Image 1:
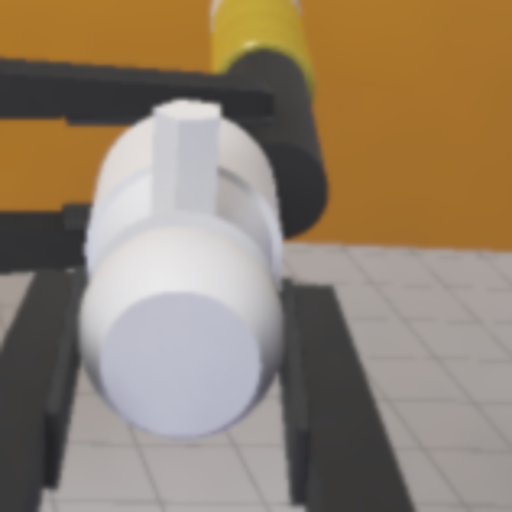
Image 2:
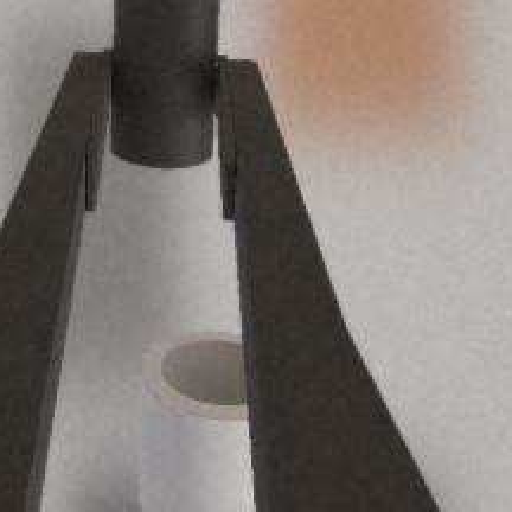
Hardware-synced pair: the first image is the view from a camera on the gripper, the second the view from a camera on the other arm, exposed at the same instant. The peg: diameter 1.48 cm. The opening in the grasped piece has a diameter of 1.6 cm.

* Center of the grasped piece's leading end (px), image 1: (186, 194)
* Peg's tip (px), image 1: (275, 192)
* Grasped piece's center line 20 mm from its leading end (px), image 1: (183, 256)
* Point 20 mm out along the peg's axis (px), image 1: (282, 248)
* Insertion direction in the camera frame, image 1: [0.10, -0.30, 0.95]
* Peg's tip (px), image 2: (161, 149)
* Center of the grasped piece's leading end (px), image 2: (220, 371)
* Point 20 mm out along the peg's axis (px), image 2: (156, 280)
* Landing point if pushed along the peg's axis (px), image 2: (229, 187)
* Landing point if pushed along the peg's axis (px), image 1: (188, 127)
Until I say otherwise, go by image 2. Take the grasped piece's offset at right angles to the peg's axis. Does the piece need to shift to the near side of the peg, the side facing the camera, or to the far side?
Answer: far
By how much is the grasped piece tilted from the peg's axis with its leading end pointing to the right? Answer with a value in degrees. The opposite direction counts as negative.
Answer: -1
